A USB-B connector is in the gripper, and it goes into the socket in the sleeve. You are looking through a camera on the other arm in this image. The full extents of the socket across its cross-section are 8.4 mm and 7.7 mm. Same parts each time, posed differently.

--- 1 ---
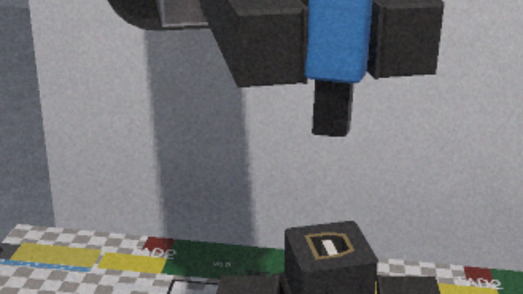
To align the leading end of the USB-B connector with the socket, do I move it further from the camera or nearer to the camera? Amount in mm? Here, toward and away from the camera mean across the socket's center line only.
2.0 mm nearer

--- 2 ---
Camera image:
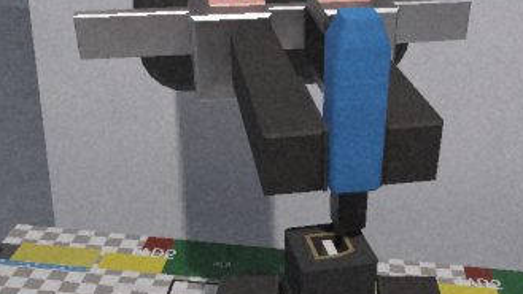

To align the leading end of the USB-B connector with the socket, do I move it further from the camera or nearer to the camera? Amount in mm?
6.3 mm nearer

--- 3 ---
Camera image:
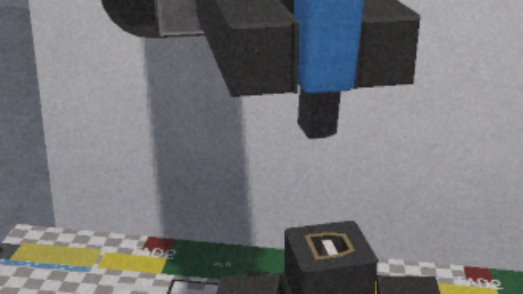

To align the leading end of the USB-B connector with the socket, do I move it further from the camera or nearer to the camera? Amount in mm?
10.8 mm nearer

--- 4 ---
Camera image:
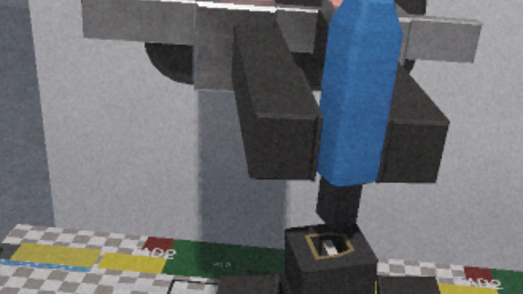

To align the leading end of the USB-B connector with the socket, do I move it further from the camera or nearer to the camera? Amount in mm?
1.9 mm nearer

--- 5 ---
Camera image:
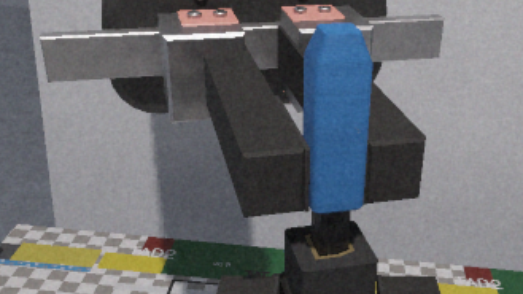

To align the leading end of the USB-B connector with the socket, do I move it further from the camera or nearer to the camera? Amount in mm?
0.0 mm

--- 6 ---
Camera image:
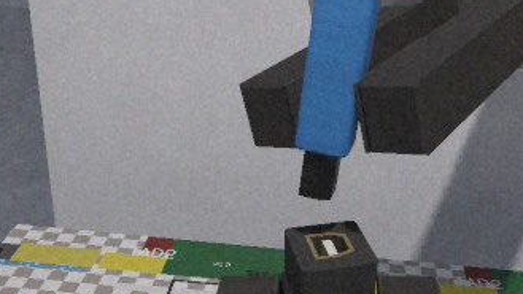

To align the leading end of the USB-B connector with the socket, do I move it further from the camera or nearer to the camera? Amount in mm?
3.1 mm nearer

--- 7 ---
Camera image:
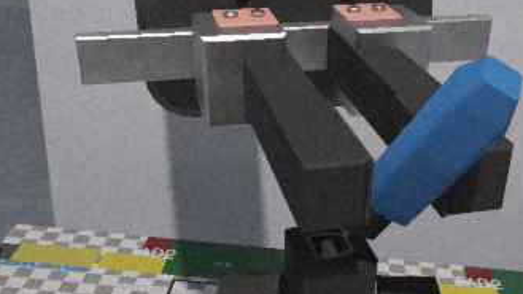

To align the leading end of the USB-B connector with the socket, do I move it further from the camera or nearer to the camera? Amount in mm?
2.7 mm further

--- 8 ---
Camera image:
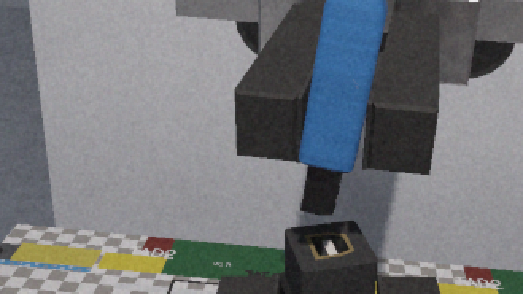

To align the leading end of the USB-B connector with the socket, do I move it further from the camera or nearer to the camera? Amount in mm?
0.9 mm further
